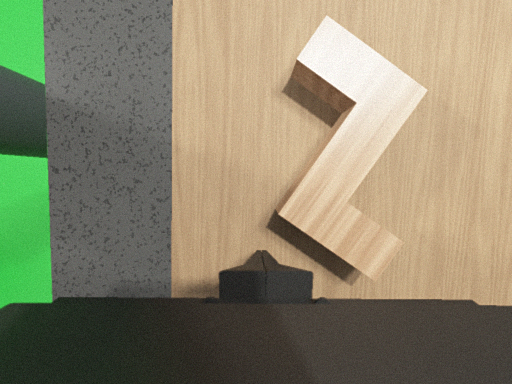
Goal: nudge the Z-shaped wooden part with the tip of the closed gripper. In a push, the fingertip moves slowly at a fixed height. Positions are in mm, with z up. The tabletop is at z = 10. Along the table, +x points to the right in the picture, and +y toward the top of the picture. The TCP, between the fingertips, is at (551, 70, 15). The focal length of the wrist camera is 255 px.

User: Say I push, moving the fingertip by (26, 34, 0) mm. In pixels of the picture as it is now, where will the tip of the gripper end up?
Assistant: (311, 193)

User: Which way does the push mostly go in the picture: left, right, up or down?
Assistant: up

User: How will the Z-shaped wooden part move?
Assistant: It slides along with almost no turn.
